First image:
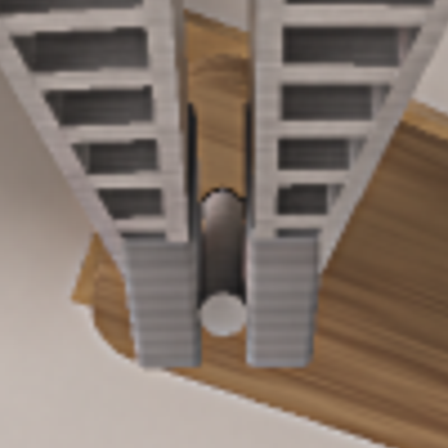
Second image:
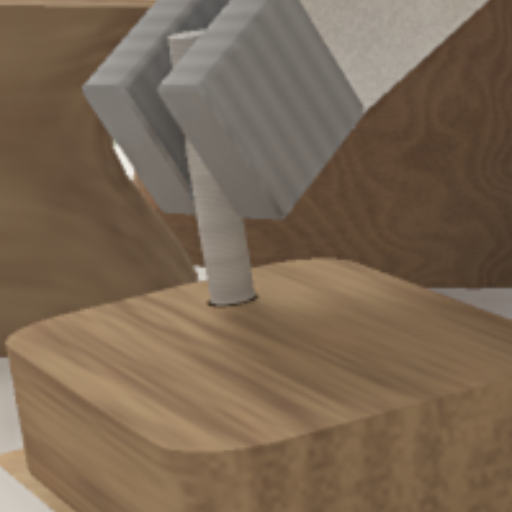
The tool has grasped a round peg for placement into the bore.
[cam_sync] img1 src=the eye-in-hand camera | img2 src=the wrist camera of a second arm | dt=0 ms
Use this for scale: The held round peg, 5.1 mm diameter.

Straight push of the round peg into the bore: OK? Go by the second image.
Yes. It's lined up and straight, so slide it straight in.
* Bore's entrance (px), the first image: (222, 208)
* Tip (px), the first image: (223, 209)
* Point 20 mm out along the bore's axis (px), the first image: (222, 272)
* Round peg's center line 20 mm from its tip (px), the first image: (223, 273)
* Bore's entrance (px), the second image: (233, 299)
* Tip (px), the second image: (233, 298)
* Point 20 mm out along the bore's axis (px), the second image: (205, 127)
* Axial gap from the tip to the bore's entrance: 0 mm
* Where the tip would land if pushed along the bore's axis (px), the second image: (233, 299)
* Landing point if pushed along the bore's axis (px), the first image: (223, 208)
